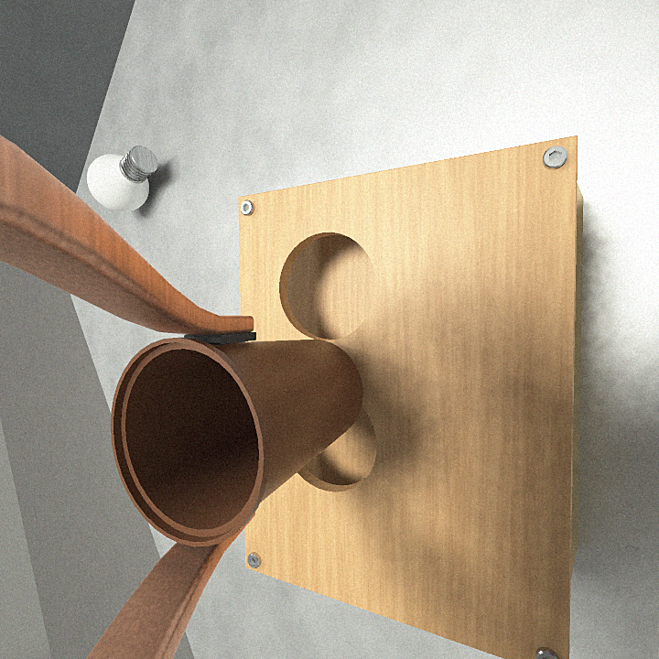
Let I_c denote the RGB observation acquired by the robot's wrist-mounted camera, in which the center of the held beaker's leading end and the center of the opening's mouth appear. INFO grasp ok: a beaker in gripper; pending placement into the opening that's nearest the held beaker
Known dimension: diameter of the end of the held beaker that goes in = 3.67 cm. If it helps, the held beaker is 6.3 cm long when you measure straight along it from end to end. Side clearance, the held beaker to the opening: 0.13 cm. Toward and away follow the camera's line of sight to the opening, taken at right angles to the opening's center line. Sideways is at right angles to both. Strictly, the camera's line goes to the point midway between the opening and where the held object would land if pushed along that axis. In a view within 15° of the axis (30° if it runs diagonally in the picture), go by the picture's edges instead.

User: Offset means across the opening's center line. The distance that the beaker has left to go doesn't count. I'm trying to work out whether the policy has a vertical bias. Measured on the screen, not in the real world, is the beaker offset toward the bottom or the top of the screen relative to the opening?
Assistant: Top
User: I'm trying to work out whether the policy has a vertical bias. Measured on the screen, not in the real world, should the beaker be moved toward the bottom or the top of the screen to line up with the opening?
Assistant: Bottom
